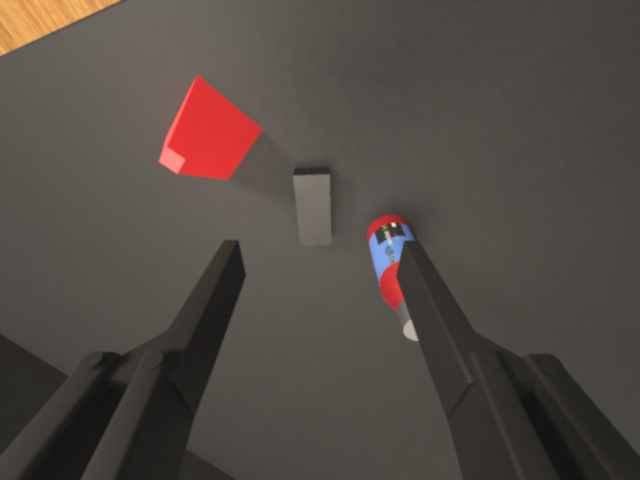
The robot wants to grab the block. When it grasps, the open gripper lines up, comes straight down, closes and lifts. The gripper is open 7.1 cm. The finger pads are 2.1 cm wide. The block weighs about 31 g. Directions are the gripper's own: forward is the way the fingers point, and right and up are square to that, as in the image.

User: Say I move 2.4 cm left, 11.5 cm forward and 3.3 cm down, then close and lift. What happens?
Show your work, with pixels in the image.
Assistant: Open fingertips: [254, 206] and [334, 207]
Their height above the table: 0.7 cm
Way in: clear.
The fingers overlap it by 1.0 cm from their tips.
Width at the pads: 2.8 cm
Once gripped, the pads press on it head-on.
Weight: about 31 g
Center of mass: [314, 208], 0.1 cm horizontally from the middle of where it's gripped
The pads can hold that.
Answer: It's held firmly, and lifts cleanly.
